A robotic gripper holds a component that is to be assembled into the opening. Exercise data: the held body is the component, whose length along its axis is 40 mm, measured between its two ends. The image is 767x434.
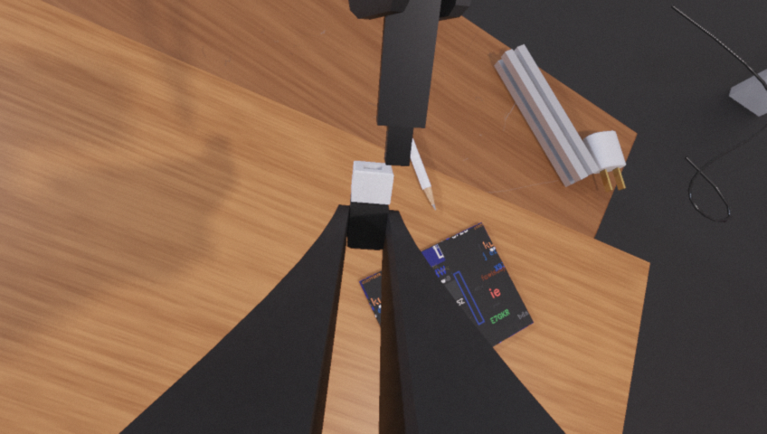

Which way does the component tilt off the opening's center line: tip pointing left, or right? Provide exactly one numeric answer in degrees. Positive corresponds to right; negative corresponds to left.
2
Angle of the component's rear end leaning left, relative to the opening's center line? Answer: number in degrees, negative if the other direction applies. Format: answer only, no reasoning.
2
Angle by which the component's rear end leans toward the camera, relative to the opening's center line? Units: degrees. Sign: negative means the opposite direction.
0
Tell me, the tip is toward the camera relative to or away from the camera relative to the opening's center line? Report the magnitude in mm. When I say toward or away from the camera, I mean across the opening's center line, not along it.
Toward, 29.8 mm
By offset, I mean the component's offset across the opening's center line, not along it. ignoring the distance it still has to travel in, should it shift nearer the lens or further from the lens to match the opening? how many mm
further from the lens, 29.8 mm
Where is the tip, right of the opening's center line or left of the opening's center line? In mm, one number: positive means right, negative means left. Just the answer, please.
5.2
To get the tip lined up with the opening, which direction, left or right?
Left
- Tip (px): (396, 163)
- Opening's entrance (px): (373, 167)
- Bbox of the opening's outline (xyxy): [363, 163, 383, 170]
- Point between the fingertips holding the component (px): (408, 18)
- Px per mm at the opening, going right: 3.7
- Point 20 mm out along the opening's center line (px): (381, 91)
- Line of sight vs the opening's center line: 72°
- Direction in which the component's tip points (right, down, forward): [-0.08, 0.90, 0.43]
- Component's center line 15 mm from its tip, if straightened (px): (407, 85)
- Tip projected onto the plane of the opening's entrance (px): (389, 214)
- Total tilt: 2°
